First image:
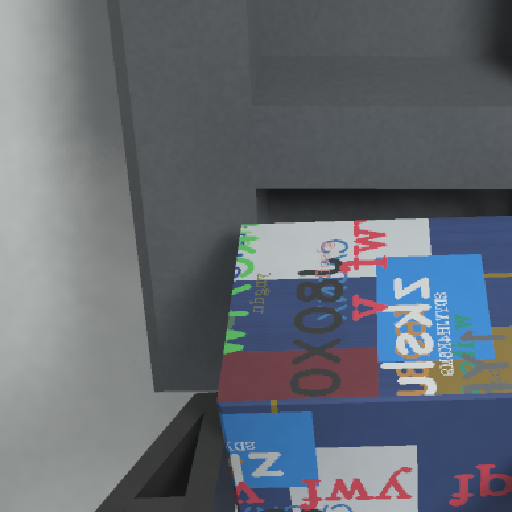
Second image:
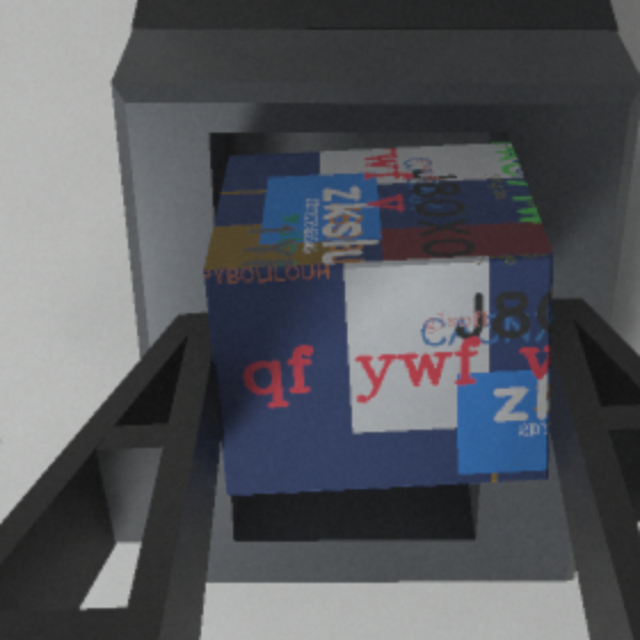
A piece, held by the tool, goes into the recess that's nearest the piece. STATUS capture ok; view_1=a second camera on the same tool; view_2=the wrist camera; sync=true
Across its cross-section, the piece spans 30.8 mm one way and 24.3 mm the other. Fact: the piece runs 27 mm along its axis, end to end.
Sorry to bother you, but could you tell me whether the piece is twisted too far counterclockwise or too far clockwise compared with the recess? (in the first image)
Counterclockwise

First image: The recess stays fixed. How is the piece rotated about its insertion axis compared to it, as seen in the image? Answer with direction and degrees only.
counterclockwise 3 degrees

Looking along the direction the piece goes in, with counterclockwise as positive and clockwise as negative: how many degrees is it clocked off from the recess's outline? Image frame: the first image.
3°

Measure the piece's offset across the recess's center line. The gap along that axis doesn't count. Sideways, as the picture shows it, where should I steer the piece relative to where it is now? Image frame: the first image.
Further right

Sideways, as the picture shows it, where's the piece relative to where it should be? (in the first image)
Too far left

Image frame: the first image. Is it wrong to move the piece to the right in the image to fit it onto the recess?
No

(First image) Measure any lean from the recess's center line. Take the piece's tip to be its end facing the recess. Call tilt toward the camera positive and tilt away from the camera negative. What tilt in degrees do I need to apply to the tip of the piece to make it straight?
-7°
